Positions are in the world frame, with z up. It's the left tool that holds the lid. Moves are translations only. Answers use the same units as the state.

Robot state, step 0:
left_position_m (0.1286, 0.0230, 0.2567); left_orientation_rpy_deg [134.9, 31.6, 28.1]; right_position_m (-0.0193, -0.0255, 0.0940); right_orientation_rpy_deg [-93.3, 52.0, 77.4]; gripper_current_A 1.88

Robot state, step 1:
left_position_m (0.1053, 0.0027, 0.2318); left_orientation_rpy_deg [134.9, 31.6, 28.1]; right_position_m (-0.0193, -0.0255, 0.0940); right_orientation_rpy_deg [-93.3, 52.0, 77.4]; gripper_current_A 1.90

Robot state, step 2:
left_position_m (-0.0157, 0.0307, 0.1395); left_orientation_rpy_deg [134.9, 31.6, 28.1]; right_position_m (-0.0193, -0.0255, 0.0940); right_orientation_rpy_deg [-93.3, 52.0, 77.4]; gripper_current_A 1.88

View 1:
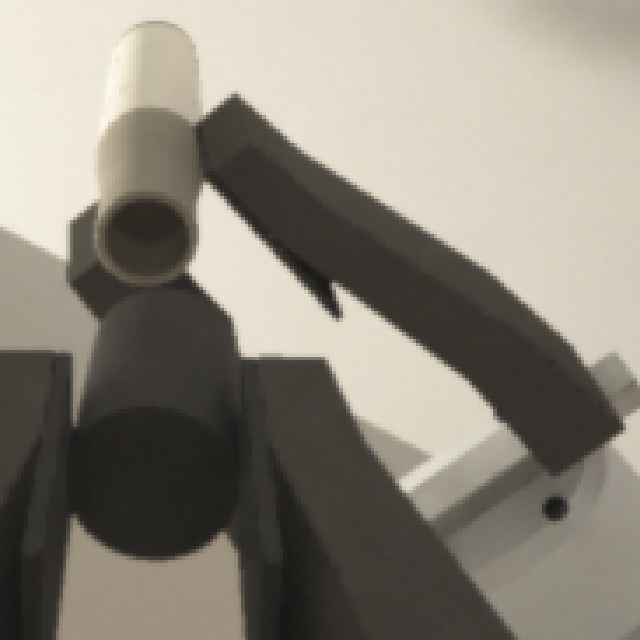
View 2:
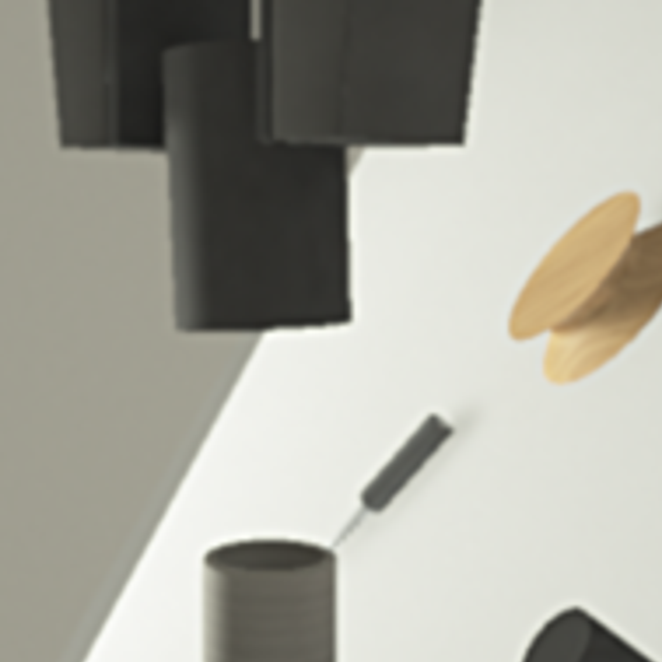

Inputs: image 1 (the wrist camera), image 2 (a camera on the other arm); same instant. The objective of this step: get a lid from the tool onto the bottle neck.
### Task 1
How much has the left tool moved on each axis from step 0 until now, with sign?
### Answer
(-0.1443, 0.0077, -0.1172)
